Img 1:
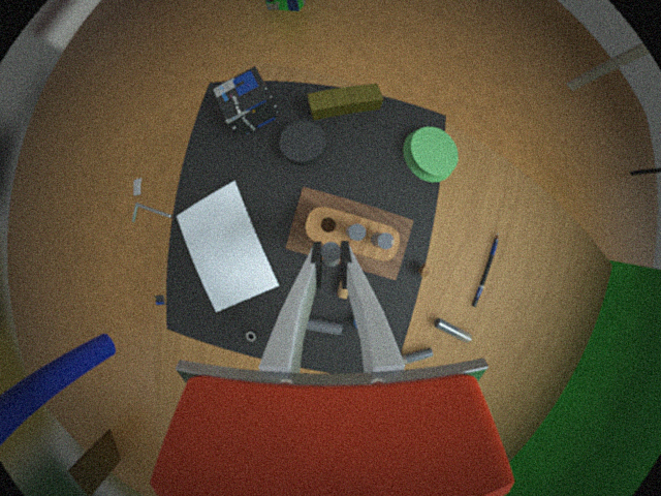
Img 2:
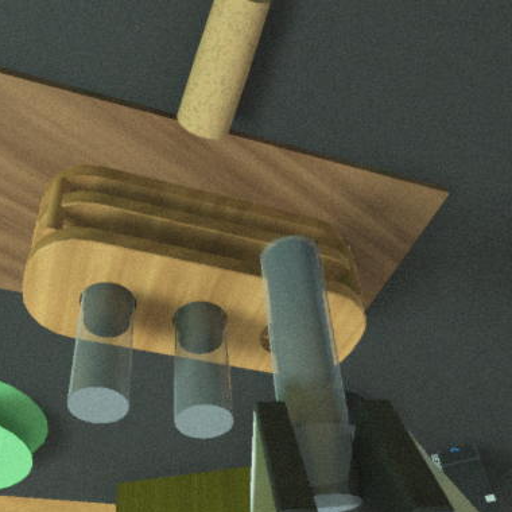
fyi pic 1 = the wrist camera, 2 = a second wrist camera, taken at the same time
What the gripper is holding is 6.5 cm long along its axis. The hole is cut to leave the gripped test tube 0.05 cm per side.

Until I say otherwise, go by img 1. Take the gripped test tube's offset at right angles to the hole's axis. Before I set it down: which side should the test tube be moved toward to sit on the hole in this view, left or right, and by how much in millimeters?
Left, 4 millimeters
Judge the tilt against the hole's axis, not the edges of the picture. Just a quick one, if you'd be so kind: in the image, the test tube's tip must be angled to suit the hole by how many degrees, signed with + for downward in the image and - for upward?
-12°
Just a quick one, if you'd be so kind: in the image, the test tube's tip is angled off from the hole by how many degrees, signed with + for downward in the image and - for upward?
+12°
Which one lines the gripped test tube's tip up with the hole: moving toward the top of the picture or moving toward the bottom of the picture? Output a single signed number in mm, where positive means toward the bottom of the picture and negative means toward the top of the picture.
-35
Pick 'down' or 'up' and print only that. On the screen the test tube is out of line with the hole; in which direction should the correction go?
up
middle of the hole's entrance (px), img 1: [328, 224]
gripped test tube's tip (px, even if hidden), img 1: [331, 259]
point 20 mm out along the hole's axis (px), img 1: [328, 224]
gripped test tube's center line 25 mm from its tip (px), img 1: [331, 256]
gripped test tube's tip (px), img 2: [289, 252]
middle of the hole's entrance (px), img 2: [285, 337]
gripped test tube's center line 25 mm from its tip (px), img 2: [301, 335]
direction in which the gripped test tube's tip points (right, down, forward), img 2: [-0.03, -0.88, 0.48]
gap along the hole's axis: 3 mm
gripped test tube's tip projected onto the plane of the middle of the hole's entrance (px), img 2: [288, 244]
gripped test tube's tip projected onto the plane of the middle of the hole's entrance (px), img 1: [331, 259]
